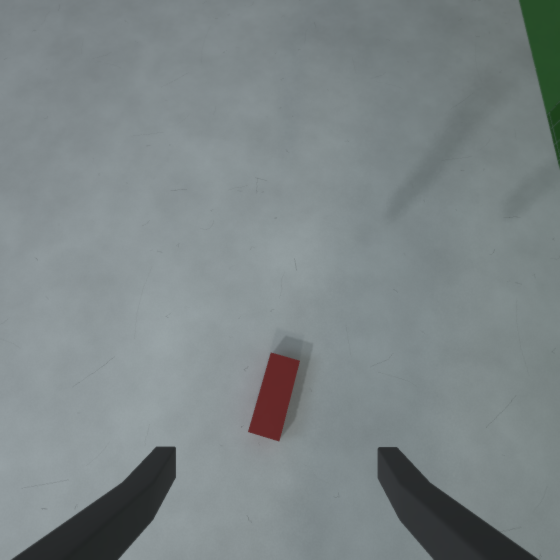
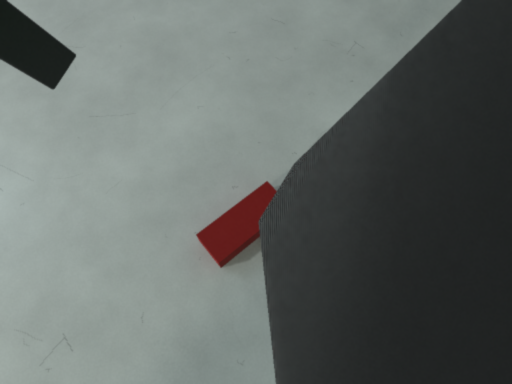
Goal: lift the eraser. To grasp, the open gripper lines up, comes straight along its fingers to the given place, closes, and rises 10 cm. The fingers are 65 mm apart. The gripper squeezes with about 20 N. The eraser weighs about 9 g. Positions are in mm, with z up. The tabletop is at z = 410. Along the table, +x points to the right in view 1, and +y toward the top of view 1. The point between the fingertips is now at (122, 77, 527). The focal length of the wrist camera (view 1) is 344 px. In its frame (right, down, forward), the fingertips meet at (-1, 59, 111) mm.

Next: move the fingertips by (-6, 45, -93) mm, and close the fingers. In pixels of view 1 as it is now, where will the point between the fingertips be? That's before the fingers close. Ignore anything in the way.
(267, 360)

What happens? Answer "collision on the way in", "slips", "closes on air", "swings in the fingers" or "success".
closes on air

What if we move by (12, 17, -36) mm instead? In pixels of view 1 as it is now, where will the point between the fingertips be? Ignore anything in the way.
(304, 407)

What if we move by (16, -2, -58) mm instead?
(311, 450)

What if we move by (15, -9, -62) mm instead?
(307, 465)

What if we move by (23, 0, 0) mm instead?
(348, 463)
